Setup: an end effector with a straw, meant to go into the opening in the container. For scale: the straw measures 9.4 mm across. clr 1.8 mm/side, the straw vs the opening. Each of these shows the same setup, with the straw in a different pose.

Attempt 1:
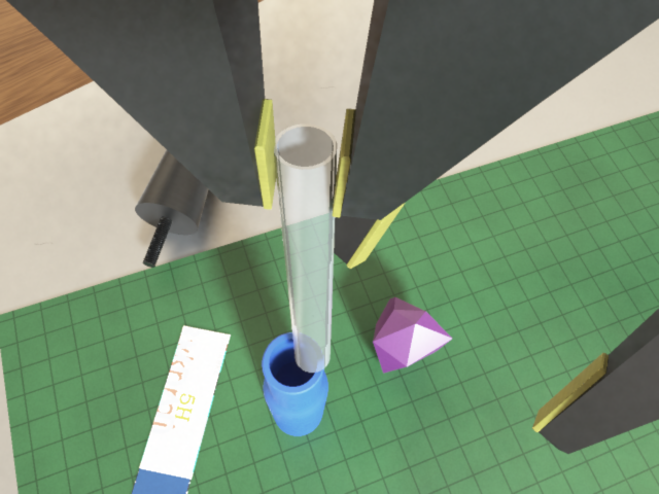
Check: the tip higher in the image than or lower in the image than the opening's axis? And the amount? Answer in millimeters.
1.6 mm higher
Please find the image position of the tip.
[312, 355]
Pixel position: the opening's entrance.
[293, 362]
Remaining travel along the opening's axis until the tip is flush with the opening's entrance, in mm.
Hard to tell when looking along the axis: probably 0 to 5 mm. A look from the side would help.

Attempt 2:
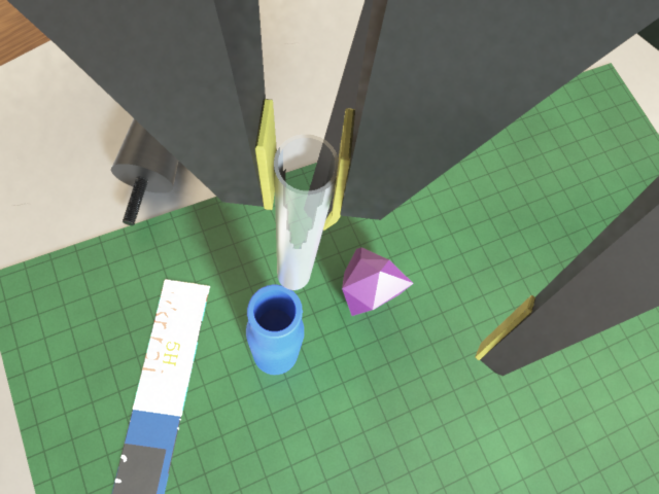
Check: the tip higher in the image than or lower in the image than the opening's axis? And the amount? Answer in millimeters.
7.8 mm higher
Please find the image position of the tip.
[293, 273]
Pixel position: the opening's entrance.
[274, 310]
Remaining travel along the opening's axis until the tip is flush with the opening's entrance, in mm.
Hard to tell when looking along the axis: probably 2 to 20 mm. A look from the side would help.

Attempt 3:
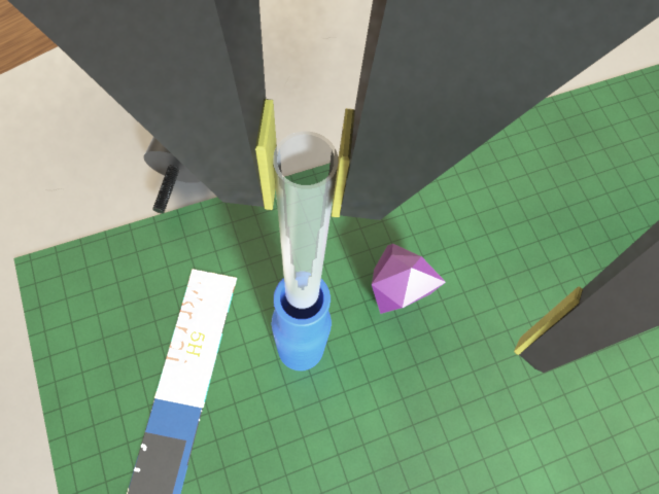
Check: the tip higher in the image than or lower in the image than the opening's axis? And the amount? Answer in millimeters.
0.0 mm
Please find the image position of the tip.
[302, 292]
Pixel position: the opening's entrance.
[302, 298]
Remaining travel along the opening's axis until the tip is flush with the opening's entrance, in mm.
Hard to tell when looking along the axis: probably 0 to 12 mm. A look from the side would help.

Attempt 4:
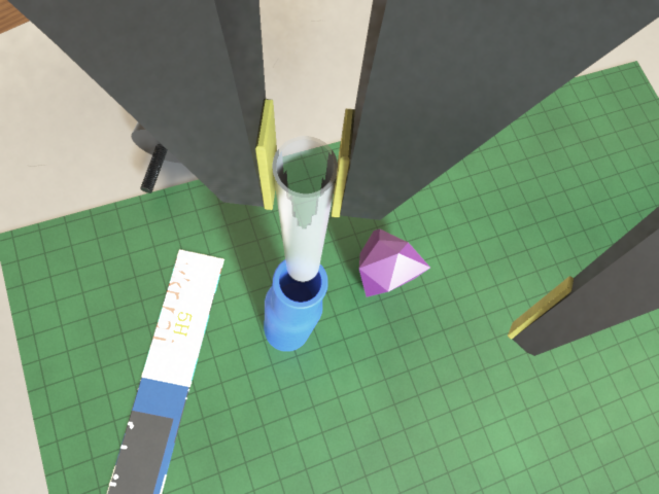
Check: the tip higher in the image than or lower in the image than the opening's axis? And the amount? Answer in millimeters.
2.4 mm higher
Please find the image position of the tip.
[302, 265]
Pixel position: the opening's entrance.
[300, 281]
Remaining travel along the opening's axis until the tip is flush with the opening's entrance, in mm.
Hard to tell when looking along the axis: probably 0 to 15 mm. A look from the side would help.

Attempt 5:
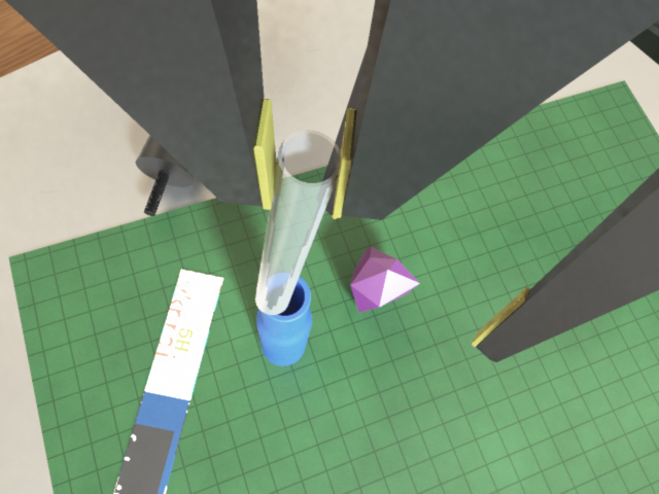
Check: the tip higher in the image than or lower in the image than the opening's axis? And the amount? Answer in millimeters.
6.3 mm lower
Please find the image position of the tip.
[272, 298]
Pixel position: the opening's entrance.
[285, 296]
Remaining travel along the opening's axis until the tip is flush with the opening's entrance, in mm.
Hard to tell when looking along the axis: probably 9 to 27 mm. A look from the side would help.

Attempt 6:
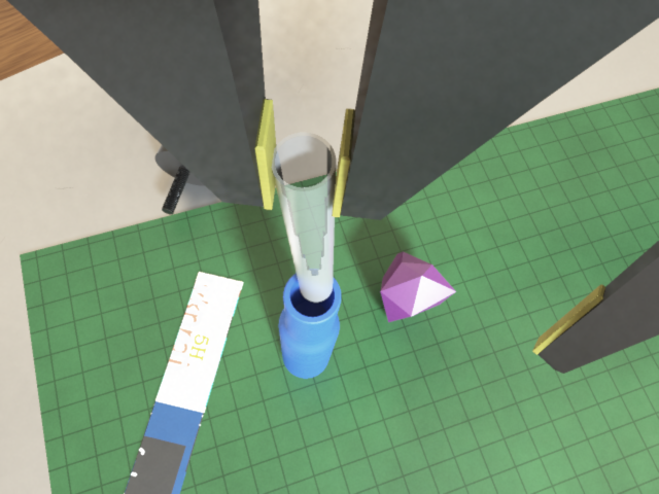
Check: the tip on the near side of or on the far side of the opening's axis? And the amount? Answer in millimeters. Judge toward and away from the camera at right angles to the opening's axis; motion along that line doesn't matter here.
1.9 mm to the far side
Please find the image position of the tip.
[316, 285]
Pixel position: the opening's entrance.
[312, 295]
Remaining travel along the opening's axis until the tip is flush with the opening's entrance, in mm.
3.6 mm

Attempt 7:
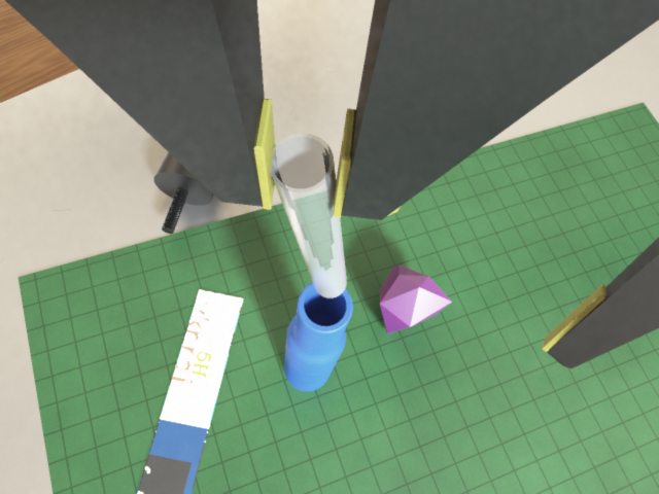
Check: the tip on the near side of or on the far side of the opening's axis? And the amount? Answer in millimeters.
3.5 mm to the far side
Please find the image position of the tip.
[330, 281]
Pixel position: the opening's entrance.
[325, 305]
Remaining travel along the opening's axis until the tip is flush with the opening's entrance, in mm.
11.4 mm

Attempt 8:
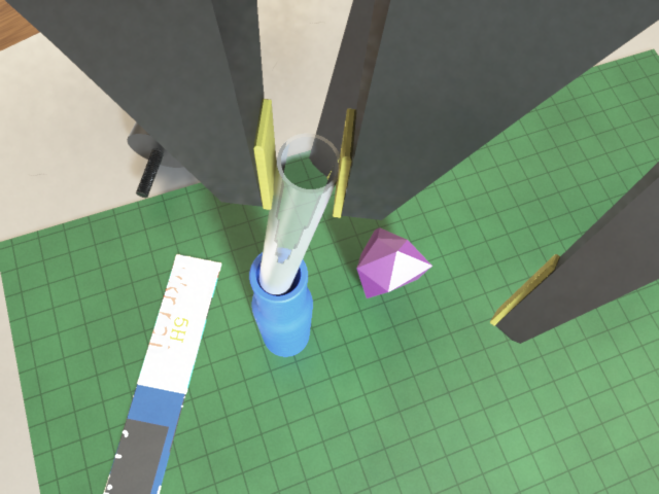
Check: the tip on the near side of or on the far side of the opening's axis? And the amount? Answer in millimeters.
1.7 mm to the near side
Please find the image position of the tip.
[275, 278]
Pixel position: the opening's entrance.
[278, 274]
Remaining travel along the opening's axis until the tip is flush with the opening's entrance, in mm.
2.3 mm
